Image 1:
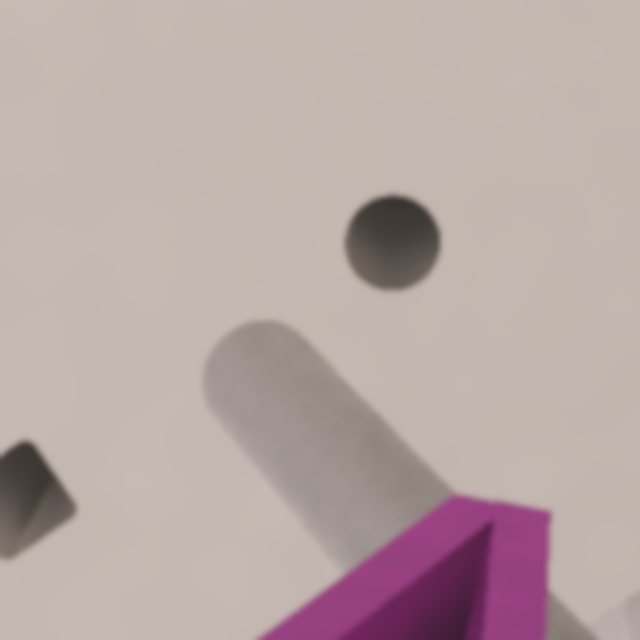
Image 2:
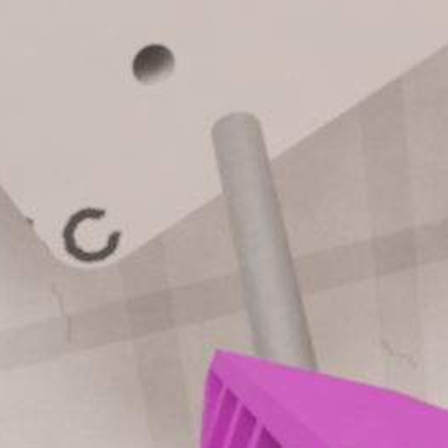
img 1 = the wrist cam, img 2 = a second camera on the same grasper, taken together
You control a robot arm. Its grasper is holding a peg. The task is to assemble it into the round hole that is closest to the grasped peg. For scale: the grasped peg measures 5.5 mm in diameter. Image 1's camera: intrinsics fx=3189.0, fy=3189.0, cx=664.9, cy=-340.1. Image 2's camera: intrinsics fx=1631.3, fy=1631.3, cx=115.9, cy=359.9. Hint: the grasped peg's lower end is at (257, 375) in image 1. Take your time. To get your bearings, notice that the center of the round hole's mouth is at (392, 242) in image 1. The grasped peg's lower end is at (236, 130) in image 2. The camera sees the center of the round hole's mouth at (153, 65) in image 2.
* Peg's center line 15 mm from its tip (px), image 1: (350, 478)
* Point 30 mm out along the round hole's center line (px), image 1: (369, 354)
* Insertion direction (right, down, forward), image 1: [-0.05, 0.00, 1.00]
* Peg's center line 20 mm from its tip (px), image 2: (264, 261)
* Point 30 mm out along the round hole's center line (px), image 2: (214, 152)
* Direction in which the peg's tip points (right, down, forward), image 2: [-0.09, -0.75, 0.66]
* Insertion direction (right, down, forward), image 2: [-0.21, -0.48, 0.85]
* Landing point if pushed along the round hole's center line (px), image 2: (158, 27)
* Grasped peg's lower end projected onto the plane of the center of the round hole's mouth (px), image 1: (307, 237)
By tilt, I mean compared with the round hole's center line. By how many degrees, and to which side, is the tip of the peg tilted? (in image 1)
19° to the left
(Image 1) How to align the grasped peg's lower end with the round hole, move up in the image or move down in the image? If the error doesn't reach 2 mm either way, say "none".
none
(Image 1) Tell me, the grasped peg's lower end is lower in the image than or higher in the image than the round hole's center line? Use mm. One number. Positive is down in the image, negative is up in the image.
-0.4
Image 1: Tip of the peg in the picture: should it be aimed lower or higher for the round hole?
lower
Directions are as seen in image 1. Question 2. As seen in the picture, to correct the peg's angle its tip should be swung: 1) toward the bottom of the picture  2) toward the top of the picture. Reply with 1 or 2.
1
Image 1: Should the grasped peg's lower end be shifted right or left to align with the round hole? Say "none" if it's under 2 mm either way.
Right
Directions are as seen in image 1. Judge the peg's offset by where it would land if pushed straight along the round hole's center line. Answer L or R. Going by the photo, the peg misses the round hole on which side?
L
